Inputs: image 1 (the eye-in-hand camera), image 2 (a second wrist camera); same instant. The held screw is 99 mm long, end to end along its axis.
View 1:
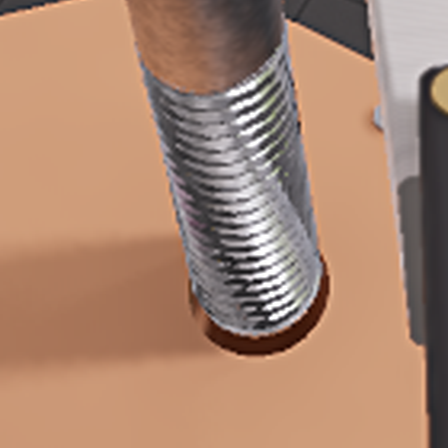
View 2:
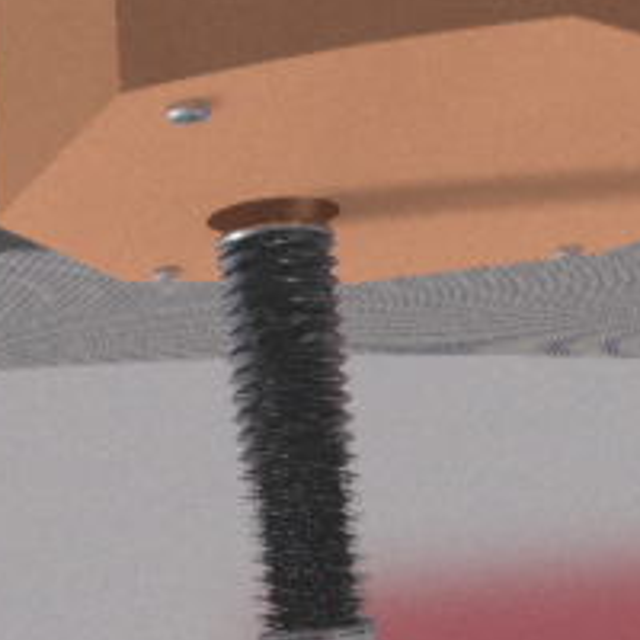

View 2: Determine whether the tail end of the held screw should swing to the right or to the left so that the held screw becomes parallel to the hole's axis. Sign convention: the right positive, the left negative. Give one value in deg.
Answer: 0
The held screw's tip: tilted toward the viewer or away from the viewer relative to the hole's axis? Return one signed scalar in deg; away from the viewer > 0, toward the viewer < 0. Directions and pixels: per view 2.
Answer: 0
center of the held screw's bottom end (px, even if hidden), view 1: (257, 276)
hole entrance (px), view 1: (258, 286)
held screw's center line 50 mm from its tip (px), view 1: (211, 36)
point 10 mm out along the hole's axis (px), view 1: (251, 244)
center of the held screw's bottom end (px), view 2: (274, 235)
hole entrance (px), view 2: (273, 216)
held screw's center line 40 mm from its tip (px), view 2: (306, 540)
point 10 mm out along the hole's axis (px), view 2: (280, 290)
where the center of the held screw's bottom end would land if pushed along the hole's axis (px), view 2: (272, 216)
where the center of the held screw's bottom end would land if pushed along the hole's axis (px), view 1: (259, 286)
